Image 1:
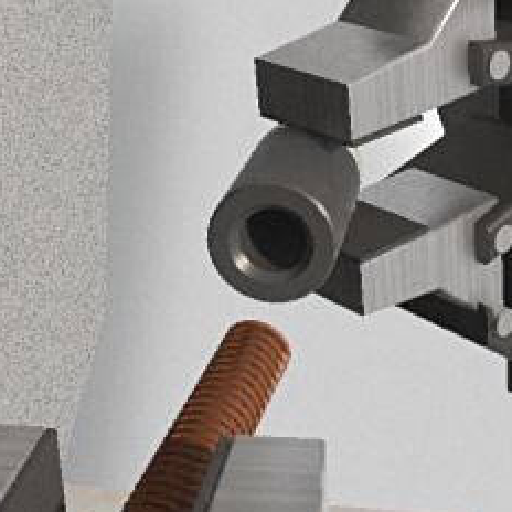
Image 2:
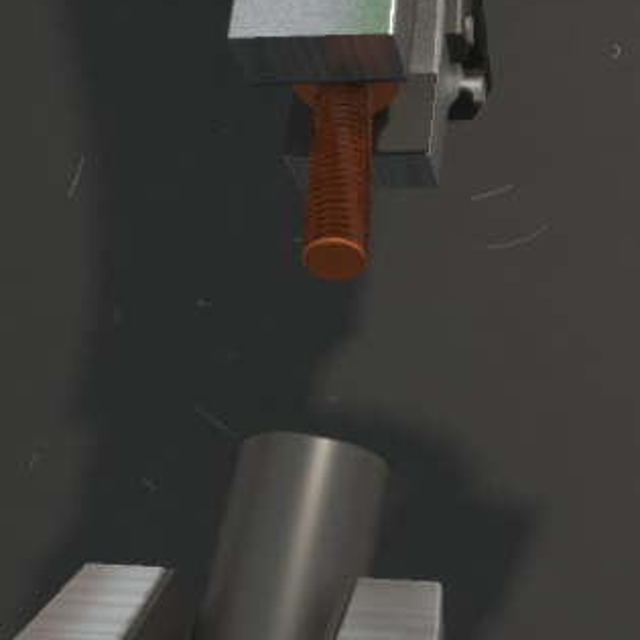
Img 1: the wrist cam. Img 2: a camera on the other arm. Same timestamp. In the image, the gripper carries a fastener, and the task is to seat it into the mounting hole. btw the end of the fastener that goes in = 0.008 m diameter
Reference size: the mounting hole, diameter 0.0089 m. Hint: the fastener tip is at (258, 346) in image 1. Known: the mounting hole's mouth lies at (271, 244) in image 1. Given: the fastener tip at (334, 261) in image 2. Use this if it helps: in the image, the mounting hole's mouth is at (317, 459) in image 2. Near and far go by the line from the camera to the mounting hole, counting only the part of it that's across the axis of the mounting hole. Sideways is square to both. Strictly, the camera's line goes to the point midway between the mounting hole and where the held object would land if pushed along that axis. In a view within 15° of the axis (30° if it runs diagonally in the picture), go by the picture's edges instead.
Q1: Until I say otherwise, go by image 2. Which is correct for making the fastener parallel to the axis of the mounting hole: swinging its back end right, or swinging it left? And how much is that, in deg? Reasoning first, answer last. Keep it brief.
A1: Tip at (334, 261)
30 mm back along its center line: (344, 90)
If it were straight, that would be at (379, 65)
The difference has a component of 29.3 px left
At about 7.54 px/mm, that's 29.3 / 7.54 = 3.9 mm
Its back end leans asin(3.9 / 30) = 7° that way, so its tip points right
Answer: 7° right
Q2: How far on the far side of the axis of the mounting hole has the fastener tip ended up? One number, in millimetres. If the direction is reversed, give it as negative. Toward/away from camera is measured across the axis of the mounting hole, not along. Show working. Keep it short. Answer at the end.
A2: Image 2: tip at (334, 261), mounting hole at (317, 459)
Image 1: tip at (258, 346), mounting hole at (271, 244)
Let g be the gap along the axis, d the offset away from image 2's camera, and s the offset to the right in image 2
s ≈ -3.0 mm
In image 2 it looks 23.1 mm out along the axis: 0.95 g - 0.3 d = 23.1
In image 1 it looks 10.6 mm out along the axis: 0.44 g + 0.64 d - 0.63 s = 10.6
Solving: g = 23.5 mm, d = -2.6 mm
Answer: -2.6
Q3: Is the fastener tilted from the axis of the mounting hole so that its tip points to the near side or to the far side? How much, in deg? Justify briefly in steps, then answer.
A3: Tip at (334, 261)
30 mm back along its center line: (344, 90)
If it were straight, that would be at (379, 65)
The difference has a component of 27.1 px to the far side
At about 4.48 px/mm, that's 27.1 / 4.48 = 6.0 mm
Its back end leans asin(6.0 / 30) = 12° that way, so its tip points to the near side
Answer: 12° to the near side
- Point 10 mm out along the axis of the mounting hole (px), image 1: (254, 277)
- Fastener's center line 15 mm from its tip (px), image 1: (207, 441)
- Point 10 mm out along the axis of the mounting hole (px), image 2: (335, 376)
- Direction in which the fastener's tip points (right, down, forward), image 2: [0.06, 0.78, -0.63]
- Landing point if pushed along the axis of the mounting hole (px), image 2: (291, 447)
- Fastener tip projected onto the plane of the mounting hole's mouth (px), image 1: (296, 260)
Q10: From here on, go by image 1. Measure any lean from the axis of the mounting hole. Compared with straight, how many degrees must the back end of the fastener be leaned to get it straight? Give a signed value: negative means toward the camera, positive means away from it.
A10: -14°
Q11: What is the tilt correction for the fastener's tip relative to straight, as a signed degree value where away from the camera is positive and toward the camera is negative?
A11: +14°
